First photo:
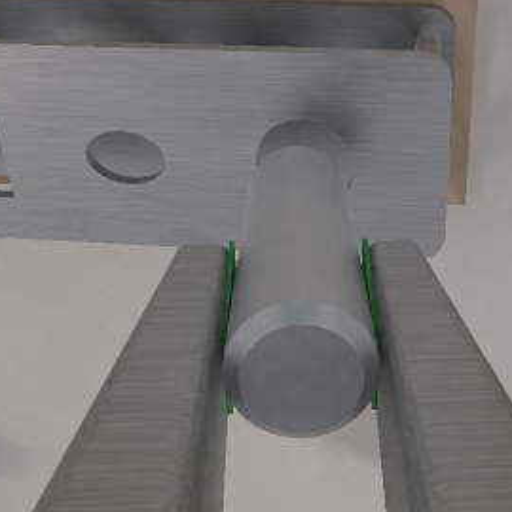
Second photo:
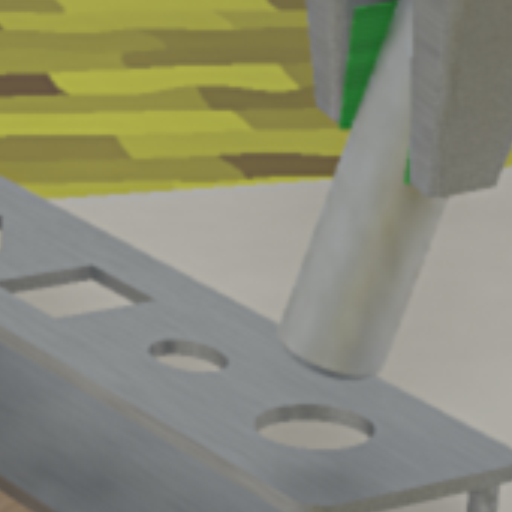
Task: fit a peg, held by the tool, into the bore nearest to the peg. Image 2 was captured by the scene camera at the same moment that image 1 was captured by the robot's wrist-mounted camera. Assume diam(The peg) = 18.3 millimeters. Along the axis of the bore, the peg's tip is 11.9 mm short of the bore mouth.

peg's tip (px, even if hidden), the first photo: (297, 190)
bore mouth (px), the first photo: (304, 165)
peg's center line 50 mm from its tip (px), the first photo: (300, 307)
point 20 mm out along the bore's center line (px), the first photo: (285, 217)
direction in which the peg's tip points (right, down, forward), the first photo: [-0.07, -0.39, 0.92]
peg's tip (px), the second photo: (326, 359)
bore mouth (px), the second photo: (314, 426)
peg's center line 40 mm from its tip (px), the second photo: (409, 139)
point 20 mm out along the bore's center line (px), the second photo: (321, 311)
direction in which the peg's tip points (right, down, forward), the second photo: [-0.33, 0.88, 0.35]
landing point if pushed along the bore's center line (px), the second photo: (322, 426)
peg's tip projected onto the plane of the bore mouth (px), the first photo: (308, 161)
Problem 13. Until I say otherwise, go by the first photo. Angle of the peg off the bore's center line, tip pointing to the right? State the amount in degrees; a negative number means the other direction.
-6
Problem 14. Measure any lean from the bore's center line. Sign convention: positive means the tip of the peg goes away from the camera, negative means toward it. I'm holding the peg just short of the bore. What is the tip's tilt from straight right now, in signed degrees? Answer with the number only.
14
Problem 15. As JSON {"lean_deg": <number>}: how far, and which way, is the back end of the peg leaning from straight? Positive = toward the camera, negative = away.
{"lean_deg": 14}
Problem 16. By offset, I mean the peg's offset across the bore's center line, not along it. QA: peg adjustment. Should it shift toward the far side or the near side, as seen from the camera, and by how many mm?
Far side, 1.2 mm
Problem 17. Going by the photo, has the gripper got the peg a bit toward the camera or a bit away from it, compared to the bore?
A bit toward the camera, 1.2 mm.
